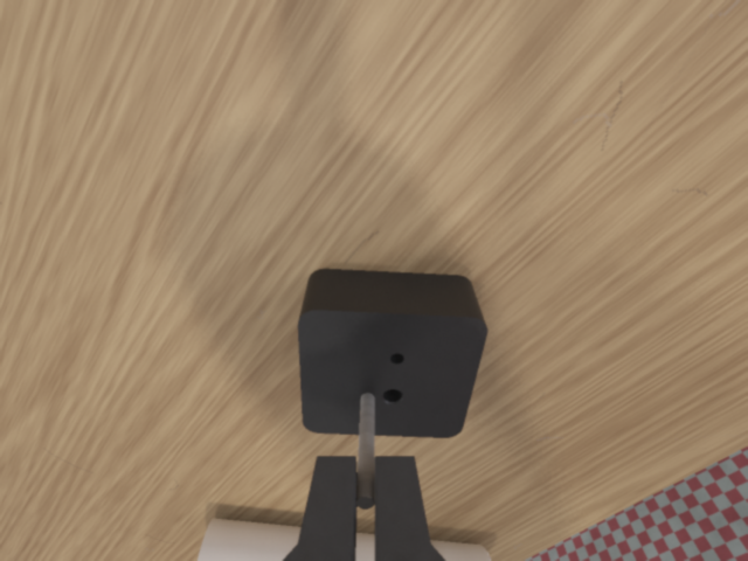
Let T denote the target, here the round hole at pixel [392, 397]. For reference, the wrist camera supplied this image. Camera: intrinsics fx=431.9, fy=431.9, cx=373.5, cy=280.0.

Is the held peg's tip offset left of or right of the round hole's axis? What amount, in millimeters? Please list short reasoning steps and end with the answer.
Tip at [367, 398], round hole at [392, 397]
Gap along the axis ≈ 0.6 mm
Pushed straight in, it lands at [367, 397]
Its miss has a component of 24.9 px left
Scale that way ≈ 3.11 px/mm
Offset = 24.9 / 3.11 = 8.0 mm
Answer: left, 8.0 mm
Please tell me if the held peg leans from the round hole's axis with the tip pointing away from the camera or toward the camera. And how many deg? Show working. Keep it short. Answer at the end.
If it were straight, the held peg would be seen about 48° from end-on
It's seen about 36° from end-on
Its rear end leans 48 - 36 = 12° toward the camera, so its tip points away from the camera
Answer: away, 12°
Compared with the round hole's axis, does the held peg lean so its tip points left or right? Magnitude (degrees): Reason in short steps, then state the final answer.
Tip at [367, 398]
30 mm back along its center line: [366, 469]
If it were straight, that would be at [366, 487]
The difference has a component of 0.4 px right
At about 3.87 px/mm, that's 0.4 / 3.87 = 0.1 mm
Its rear end leans asin(0.1 / 30) = 0° that way
Answer: 0°
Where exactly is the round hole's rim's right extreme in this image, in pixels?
[402, 396]
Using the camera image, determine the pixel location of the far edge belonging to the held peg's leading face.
[367, 404]
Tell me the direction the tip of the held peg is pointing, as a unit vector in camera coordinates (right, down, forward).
[0.00, -0.35, 0.94]
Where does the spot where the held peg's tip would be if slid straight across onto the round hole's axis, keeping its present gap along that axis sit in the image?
[392, 398]
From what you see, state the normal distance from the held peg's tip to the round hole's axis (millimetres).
8.0 mm
